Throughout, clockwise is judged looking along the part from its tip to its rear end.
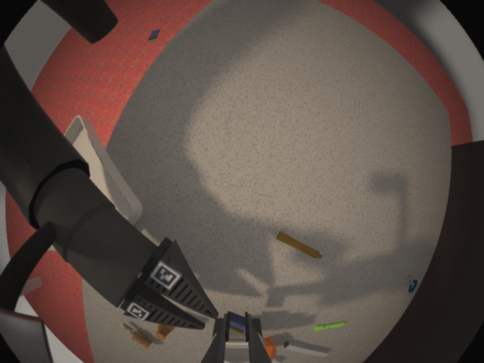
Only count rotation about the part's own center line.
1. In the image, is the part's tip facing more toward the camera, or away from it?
Away

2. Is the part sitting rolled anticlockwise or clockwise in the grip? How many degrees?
Anticlockwise, 27.8 deg

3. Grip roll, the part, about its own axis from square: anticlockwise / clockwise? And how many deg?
Anticlockwise, 27.8 deg
